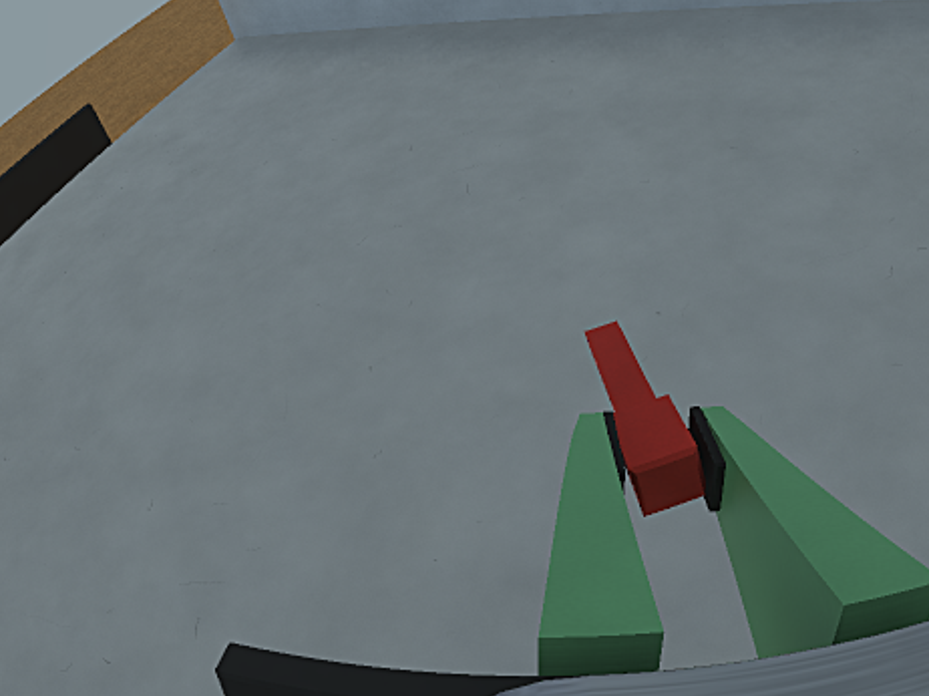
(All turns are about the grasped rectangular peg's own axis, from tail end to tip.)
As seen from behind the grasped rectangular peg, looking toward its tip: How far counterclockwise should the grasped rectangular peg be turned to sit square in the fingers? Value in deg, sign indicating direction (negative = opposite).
-16
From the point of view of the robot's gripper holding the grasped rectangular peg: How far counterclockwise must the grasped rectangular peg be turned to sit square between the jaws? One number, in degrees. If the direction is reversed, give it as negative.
-16
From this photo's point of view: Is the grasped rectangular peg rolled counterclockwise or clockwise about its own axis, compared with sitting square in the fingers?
Counterclockwise
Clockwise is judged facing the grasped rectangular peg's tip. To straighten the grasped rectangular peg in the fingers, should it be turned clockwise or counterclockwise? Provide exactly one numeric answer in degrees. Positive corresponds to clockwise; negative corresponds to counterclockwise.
-16
